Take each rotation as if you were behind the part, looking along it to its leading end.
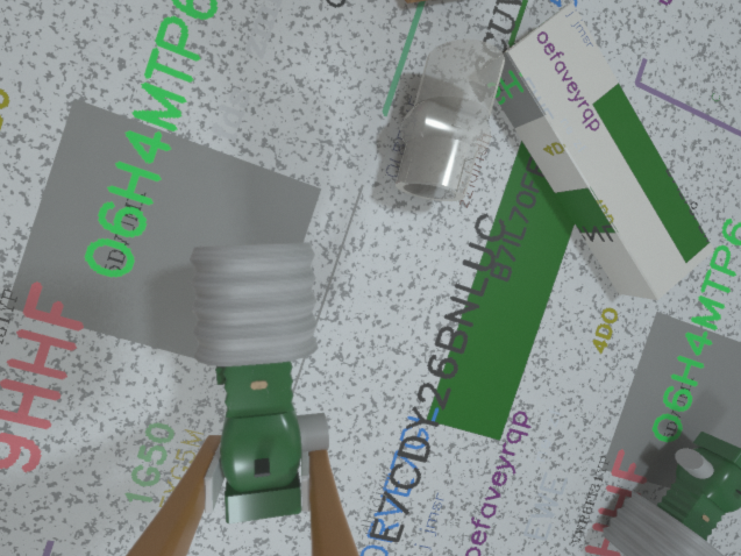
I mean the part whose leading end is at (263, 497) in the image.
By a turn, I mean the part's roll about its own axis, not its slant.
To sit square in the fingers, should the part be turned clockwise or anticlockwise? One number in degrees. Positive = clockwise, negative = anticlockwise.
8
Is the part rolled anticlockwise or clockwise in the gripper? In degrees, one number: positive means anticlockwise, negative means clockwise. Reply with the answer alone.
8
